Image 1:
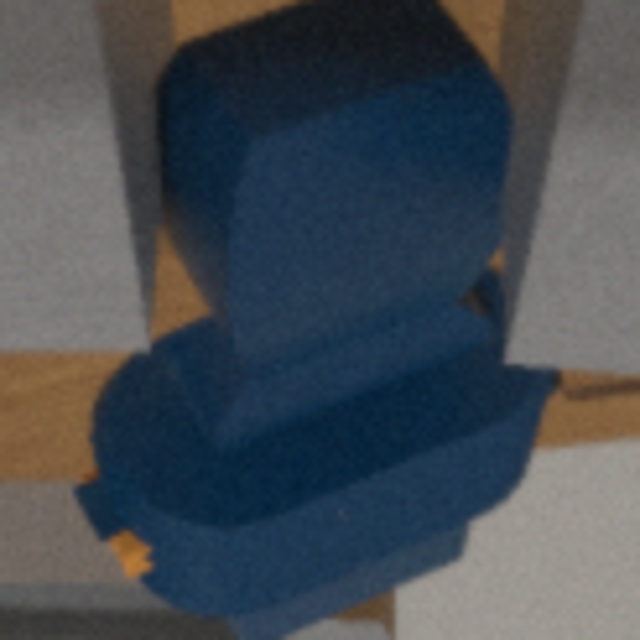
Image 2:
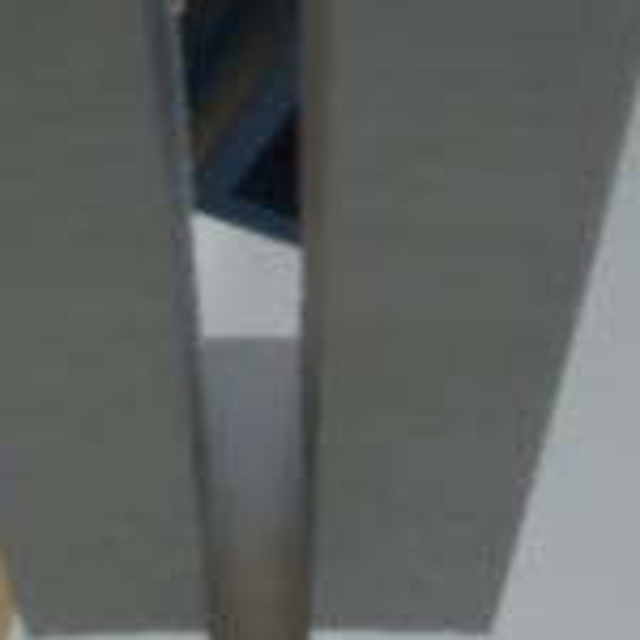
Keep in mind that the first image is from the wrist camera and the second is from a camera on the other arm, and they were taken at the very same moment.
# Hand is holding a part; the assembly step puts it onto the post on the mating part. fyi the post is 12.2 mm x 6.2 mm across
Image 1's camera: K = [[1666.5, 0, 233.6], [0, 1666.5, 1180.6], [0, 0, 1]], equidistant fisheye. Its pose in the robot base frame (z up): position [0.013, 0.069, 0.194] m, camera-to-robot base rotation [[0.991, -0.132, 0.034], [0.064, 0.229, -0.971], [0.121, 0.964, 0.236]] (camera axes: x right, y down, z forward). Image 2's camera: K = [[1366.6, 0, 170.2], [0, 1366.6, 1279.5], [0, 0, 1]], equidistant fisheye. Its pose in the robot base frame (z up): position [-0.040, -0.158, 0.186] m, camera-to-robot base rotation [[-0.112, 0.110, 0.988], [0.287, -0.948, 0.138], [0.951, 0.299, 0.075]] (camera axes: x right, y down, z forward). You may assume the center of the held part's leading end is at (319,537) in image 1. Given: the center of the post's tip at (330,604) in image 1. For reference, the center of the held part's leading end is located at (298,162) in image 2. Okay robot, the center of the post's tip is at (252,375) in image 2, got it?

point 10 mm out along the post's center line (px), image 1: (332,560)
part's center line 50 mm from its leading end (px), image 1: (331,136)
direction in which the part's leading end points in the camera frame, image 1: [0.03, 0.05, 1.00]
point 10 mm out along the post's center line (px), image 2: (249,282)
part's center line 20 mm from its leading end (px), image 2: (288,32)
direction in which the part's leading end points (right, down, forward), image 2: [-0.01, 1.00, -0.05]
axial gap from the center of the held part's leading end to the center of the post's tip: 23.7 mm
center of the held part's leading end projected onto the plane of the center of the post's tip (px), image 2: (312,365)
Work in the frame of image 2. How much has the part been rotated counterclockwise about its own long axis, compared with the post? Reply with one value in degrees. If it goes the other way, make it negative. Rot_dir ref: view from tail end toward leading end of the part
29
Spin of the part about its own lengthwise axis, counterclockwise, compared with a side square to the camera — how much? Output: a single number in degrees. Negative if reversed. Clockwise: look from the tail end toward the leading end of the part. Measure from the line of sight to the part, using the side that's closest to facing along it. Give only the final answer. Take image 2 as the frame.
32
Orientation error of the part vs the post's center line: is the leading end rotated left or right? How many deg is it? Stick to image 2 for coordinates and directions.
0 degrees
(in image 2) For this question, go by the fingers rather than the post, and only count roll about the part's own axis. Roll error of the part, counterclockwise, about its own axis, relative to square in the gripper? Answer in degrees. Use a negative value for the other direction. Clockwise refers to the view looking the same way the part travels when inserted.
29
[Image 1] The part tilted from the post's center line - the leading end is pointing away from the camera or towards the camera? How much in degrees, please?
0 degrees
